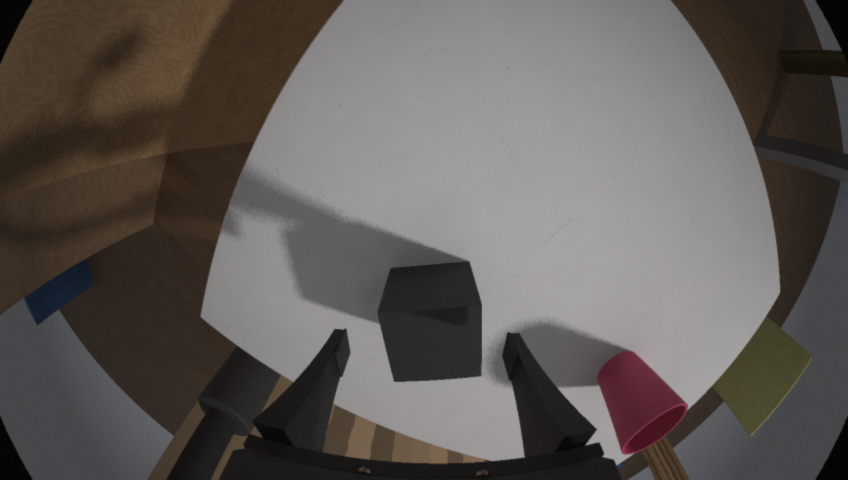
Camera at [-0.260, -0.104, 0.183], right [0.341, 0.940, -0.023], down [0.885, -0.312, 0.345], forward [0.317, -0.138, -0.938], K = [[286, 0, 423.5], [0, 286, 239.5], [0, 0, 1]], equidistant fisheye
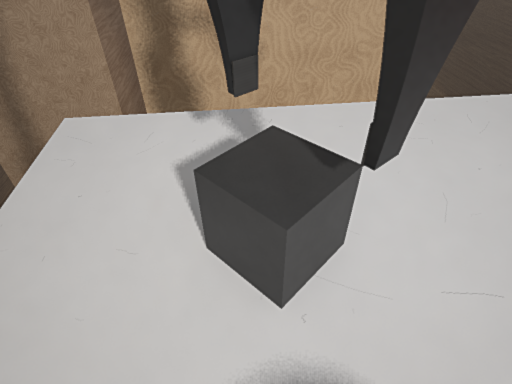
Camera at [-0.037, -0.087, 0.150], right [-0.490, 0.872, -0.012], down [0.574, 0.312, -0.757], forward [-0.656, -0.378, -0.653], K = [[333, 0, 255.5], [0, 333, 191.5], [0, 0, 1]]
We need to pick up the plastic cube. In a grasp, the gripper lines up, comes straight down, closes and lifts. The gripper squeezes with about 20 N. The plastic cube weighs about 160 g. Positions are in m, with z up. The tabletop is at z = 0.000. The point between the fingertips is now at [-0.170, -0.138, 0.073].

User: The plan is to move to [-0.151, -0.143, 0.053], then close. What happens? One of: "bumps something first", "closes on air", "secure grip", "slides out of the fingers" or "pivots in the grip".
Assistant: secure grip

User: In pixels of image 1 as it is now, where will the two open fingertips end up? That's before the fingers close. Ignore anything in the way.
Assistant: [363, 343] and [495, 346]

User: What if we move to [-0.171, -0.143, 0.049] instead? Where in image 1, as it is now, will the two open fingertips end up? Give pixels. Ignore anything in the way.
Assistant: [350, 313] and [487, 317]

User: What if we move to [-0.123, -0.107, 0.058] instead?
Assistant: [434, 368] and [556, 362]

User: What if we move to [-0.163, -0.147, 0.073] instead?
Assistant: [340, 352] and [490, 357]

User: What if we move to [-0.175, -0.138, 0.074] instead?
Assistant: [343, 334] and [502, 338]
